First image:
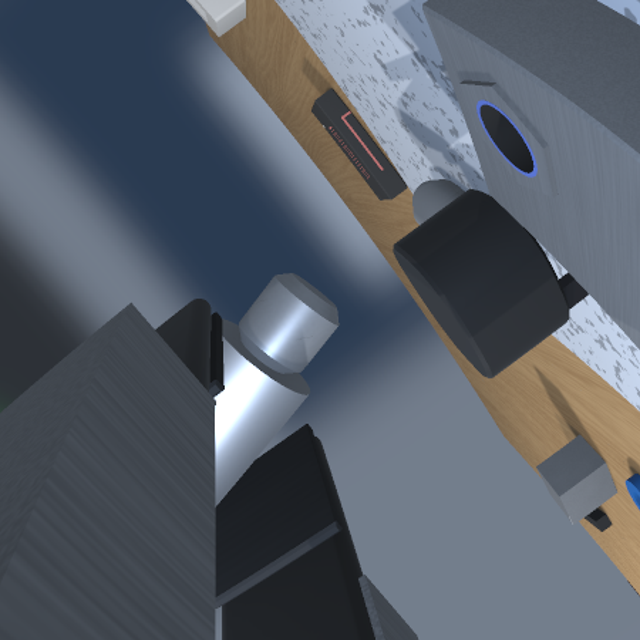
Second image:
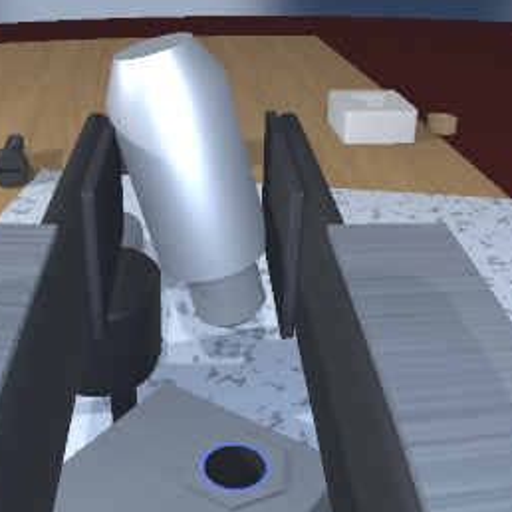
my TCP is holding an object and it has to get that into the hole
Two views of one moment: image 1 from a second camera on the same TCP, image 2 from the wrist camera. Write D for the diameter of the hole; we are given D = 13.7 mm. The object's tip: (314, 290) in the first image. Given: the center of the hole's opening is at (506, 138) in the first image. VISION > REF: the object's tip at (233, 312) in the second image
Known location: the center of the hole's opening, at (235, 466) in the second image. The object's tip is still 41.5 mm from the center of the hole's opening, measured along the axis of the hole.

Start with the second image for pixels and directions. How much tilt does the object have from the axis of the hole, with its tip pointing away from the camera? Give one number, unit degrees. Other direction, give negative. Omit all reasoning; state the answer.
+1
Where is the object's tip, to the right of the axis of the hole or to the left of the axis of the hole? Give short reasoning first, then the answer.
Tip at (233, 312), hole at (235, 466)
Gap along the axis ≈ 41.5 mm
Pushed straight in, it lands at (227, 464)
Its miss has a component of 7.7 px to the left
Scale that way ≈ 4.53 px/mm
Offset = 7.7 / 4.53 = 1.7 mm
=> Left
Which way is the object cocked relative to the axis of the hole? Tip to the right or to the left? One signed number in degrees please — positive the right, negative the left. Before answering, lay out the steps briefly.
Tip at (233, 312)
50 mm back along its center line: (156, 58)
If it were straight, that would be at (240, 47)
The difference has a component of 84.0 px to the left
At about 6.27 px/mm, that's 84.0 / 6.27 = 13.4 mm
Its back end leans asin(13.4 / 50) = 16° that way, so its tip points to the right
=> +16
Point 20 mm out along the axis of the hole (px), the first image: (414, 206)
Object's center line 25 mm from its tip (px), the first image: (224, 405)
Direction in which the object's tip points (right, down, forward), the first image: [0.59, -0.75, -0.31]
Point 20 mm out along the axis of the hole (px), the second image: (238, 400)
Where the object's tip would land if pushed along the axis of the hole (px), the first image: (510, 147)
